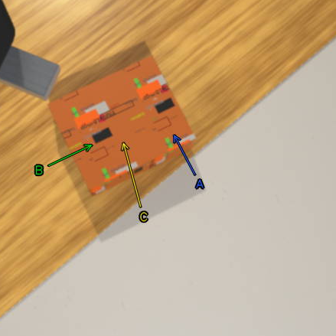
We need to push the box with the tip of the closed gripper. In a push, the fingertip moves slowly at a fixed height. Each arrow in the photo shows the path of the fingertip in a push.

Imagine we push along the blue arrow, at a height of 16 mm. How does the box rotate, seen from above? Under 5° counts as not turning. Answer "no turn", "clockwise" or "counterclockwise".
counterclockwise
